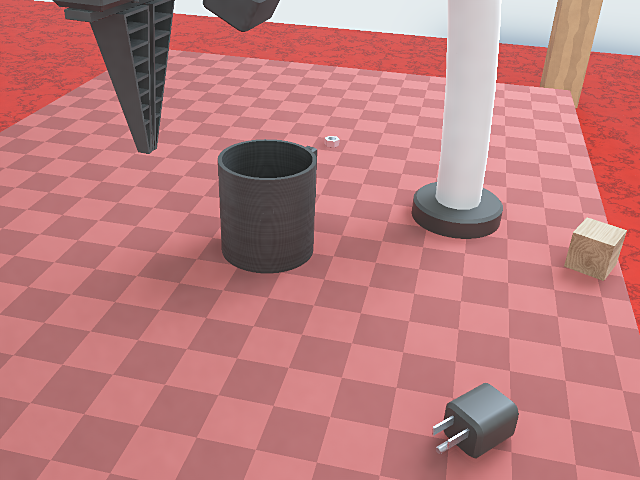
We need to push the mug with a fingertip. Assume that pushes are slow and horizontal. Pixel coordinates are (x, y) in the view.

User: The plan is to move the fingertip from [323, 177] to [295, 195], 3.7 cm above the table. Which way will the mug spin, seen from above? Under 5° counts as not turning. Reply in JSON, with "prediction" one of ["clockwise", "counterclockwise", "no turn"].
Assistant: {"prediction": "no turn"}
